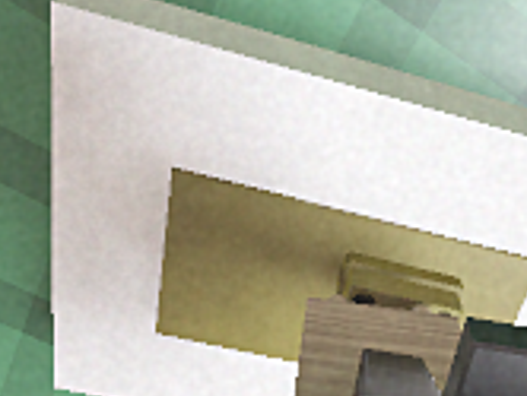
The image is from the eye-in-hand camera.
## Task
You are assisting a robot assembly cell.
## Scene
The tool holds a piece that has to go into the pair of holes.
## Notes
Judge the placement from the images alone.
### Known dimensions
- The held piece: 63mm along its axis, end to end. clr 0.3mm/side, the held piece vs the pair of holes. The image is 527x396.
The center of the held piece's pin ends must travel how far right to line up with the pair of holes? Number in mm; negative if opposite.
7
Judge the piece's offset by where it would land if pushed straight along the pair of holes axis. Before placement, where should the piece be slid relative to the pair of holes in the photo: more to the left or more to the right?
It should be slid more to the right.
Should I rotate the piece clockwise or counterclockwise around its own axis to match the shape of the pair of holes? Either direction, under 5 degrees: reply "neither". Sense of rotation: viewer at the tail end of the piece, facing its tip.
clockwise
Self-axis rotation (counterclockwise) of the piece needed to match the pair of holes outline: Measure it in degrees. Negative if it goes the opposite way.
-7
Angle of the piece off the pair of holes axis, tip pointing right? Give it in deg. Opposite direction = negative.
1
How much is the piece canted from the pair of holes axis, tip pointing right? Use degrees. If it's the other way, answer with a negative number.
1
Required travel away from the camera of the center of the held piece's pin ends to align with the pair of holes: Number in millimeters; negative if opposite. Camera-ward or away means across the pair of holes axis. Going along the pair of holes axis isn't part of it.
4
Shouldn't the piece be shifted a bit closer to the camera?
No
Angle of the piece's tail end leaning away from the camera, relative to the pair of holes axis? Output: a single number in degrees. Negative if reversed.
-2
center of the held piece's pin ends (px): (378, 310)
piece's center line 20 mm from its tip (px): (379, 343)
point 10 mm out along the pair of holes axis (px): (405, 330)
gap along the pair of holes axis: 2 mm
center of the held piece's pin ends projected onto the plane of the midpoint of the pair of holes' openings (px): (378, 306)
